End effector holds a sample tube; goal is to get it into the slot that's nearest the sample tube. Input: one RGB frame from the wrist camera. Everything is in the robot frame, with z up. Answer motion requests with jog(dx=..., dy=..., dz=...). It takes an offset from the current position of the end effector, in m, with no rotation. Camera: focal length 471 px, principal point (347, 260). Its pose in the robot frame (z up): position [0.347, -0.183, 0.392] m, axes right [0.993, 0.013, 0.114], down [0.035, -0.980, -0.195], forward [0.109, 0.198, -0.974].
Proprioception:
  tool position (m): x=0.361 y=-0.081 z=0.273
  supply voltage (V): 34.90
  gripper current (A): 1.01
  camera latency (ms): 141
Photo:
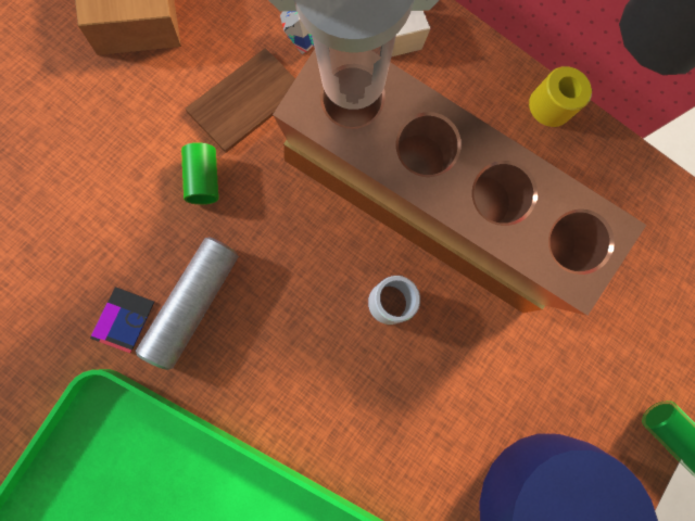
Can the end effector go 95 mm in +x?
jog(dx=0.095, dy=0.000, dz=0.000)

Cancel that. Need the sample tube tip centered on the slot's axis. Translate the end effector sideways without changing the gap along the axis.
jog(dx=-0.001, dy=-0.001, dz=0.000)
